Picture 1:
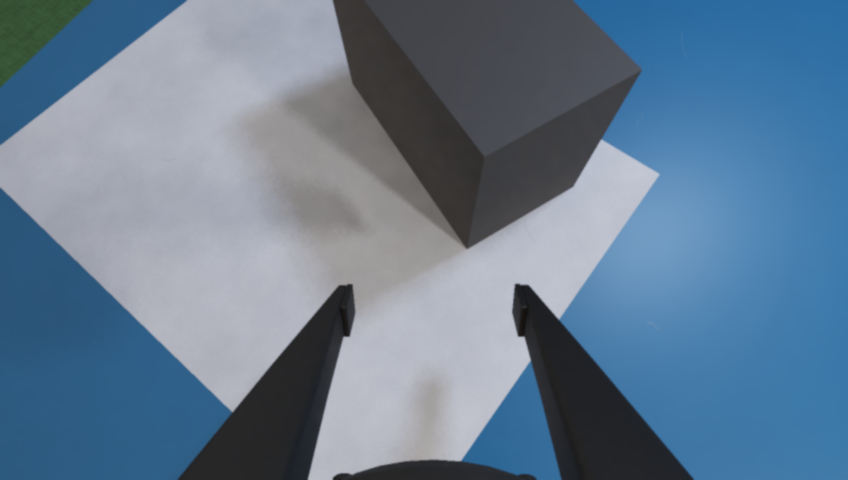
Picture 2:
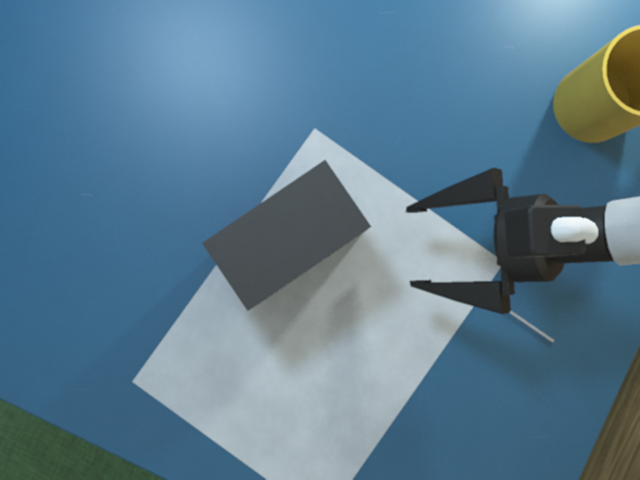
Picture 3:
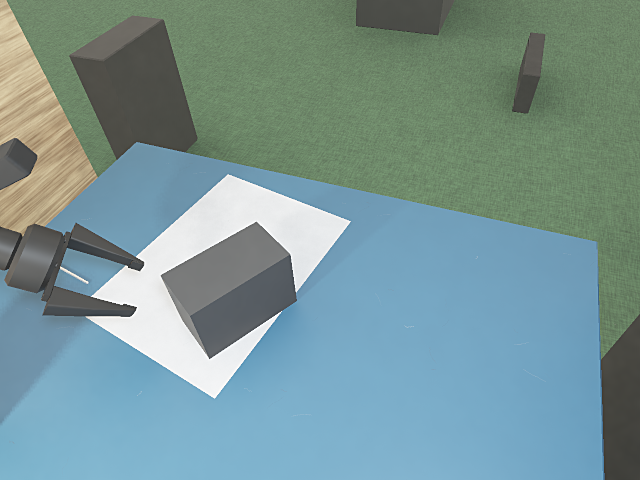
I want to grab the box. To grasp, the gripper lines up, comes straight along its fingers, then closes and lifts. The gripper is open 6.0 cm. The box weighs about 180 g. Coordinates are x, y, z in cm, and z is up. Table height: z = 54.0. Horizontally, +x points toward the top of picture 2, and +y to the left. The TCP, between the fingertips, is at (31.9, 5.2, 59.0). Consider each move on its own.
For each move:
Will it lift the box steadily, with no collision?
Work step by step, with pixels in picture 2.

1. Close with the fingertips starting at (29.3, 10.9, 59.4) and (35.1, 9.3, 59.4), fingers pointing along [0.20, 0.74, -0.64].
Open fingertips: (347, 275) and (365, 209)
Their height above the table: 5.4 cm
Way in: clear.
The fingers overlap it by 1.4 cm from their tips.
They meet a corner or a slope.
That's too steep for friction to hold.
Answer: No

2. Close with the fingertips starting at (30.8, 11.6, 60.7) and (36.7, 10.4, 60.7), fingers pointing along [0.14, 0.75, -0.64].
Open fingertips: (340, 258) and (353, 190)
Their height above the table: 6.7 cm
Way in: clear.
The fingers overlap it by 2.9 cm from their tips.
They meet a corner or a slope.
That's too steep for friction to hold.
Answer: No
